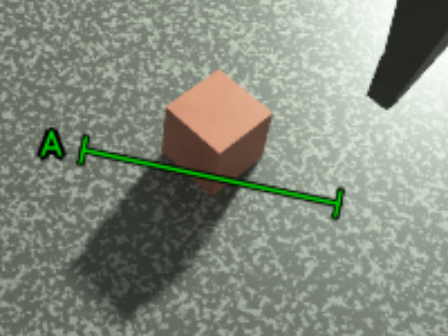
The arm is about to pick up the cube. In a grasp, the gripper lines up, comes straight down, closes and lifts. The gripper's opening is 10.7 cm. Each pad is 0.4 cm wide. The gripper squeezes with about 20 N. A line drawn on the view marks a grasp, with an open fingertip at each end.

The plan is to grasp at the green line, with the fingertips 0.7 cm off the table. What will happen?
A finger catches its edge, and pushes it aside.
